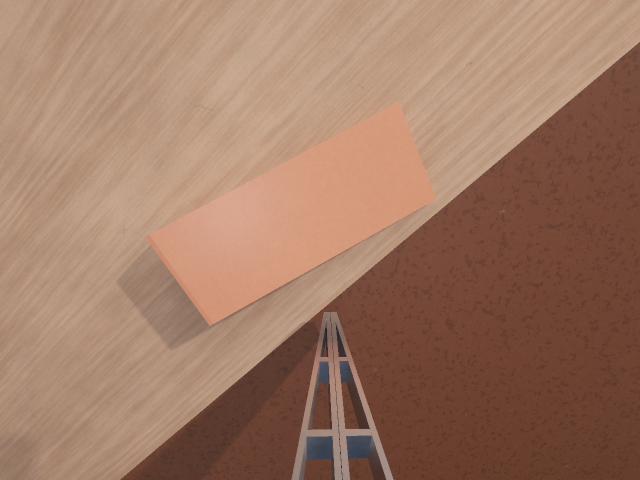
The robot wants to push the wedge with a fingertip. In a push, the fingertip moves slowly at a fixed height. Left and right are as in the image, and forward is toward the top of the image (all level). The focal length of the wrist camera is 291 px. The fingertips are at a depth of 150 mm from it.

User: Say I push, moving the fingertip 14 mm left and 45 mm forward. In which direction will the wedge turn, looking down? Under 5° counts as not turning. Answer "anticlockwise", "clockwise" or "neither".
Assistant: anticlockwise

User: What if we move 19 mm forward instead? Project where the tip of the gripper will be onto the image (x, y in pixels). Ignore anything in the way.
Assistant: (330, 288)
